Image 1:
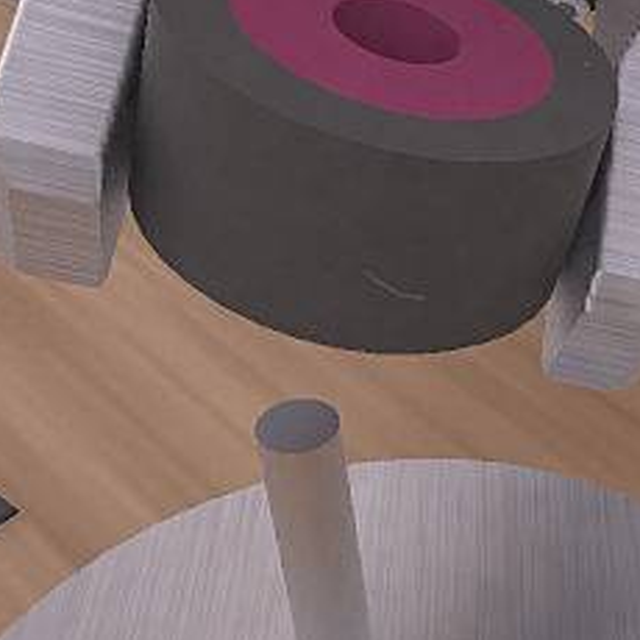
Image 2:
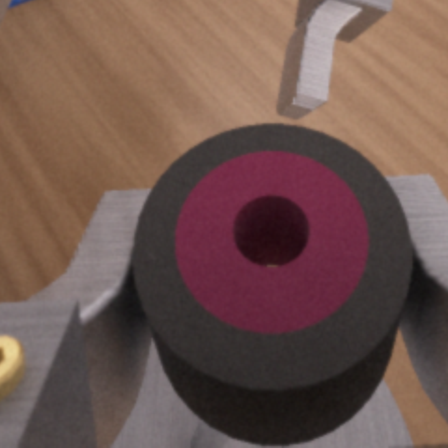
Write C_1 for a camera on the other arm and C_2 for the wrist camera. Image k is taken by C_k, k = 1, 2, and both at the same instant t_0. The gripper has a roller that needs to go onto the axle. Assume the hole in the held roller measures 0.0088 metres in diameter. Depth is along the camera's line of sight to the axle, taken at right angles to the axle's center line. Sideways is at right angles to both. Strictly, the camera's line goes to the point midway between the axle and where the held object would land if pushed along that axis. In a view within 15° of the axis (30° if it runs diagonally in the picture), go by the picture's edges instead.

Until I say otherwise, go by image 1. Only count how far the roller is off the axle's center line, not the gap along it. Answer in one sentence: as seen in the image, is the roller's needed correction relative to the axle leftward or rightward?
Its needed correction is leftward.
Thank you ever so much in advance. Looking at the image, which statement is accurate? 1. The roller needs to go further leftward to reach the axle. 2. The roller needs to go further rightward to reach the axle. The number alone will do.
1
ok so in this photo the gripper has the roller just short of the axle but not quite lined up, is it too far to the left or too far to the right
too far to the right
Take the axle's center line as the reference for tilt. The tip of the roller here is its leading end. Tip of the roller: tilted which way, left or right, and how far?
16° to the left
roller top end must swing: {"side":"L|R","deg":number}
{"side":"L","deg":16}
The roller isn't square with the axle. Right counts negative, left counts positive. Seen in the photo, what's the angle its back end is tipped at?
-16°
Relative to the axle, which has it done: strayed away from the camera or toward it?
away
